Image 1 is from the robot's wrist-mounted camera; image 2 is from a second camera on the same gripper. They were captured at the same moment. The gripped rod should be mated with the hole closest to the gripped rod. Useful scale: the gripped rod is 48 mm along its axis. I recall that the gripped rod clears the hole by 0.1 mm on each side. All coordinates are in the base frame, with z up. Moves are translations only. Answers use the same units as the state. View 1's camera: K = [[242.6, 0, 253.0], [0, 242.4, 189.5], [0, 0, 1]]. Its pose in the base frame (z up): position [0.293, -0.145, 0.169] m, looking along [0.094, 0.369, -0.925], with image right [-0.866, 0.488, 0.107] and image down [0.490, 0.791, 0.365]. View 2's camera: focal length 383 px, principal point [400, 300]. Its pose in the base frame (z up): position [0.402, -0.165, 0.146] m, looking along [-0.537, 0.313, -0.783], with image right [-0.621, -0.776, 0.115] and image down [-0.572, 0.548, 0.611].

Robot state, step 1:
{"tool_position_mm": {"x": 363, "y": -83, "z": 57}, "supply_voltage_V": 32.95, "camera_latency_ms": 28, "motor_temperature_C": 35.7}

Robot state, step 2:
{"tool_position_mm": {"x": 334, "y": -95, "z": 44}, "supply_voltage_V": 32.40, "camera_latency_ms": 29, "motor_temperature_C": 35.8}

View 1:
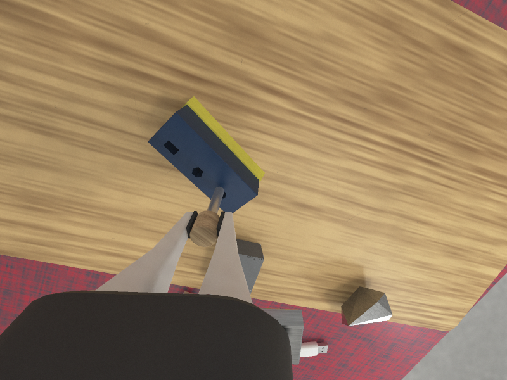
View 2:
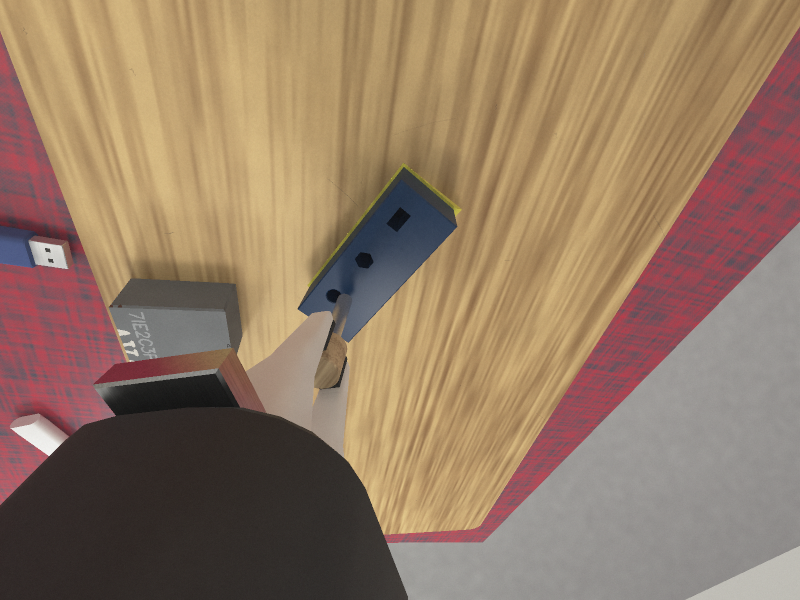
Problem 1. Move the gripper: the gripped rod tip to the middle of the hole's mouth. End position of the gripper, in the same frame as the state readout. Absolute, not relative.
{"x": 336, "y": -90, "z": 40}

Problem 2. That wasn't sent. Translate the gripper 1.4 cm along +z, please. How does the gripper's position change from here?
{"x": 0, "y": 0, "z": 14}

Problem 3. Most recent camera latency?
29 ms
